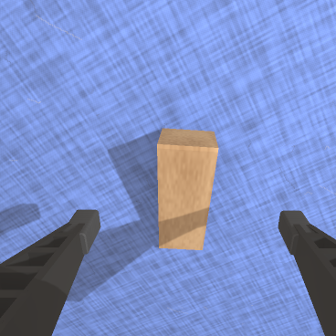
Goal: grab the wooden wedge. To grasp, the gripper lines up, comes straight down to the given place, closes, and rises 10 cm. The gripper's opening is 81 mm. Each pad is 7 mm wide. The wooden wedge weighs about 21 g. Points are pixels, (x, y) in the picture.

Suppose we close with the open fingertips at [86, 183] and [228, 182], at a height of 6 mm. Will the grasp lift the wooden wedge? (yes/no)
yes
